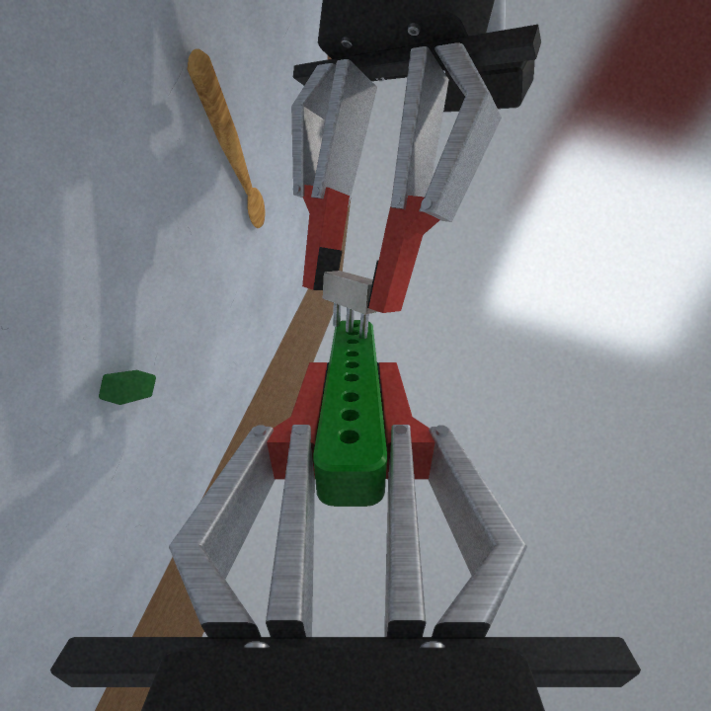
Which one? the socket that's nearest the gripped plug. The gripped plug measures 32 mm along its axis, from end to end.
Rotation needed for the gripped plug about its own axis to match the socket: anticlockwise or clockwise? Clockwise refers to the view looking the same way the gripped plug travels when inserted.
clockwise

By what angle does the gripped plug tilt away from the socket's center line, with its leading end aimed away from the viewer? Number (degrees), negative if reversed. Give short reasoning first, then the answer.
If it were straight, the gripped plug would be seen about 67° from end-on
It's seen about 70° from end-on
Its back end leans 70 - 67 = 3° away from the viewer, so its leading end points toward the viewer
So: -3

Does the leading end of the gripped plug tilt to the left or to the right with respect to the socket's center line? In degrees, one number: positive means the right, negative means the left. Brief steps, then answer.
Leading end at (349, 331)
30 mm back along its center line: (352, 281)
If it were straight, that would be at (348, 282)
The difference has a component of 3.9 px to the right
At about 1.77 px/mm, that's 3.9 / 1.77 = 2.2 mm
Its back end leans asin(2.2 / 30) = 4° that way, so its leading end points to the left
So: -4

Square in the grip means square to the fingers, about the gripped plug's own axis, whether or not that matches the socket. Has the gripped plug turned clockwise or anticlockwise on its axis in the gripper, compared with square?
clockwise
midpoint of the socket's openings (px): (353, 332)
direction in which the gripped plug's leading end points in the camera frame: [-0.07, 0.90, 0.42]

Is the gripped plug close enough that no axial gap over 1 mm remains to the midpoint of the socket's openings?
yes
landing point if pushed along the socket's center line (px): (349, 332)
